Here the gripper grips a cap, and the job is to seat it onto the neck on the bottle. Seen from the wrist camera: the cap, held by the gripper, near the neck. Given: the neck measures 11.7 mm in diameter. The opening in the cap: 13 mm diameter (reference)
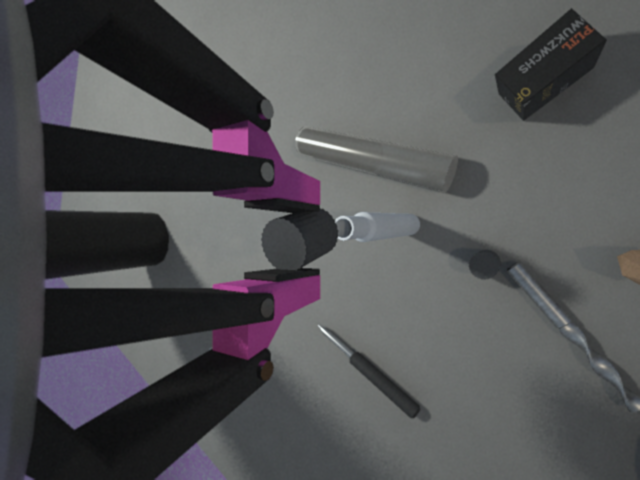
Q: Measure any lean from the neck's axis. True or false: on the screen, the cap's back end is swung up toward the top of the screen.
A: False
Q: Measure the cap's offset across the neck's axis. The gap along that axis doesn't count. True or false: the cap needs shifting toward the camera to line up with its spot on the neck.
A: False
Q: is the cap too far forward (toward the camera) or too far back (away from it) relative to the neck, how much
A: too far forward, 11.9 mm
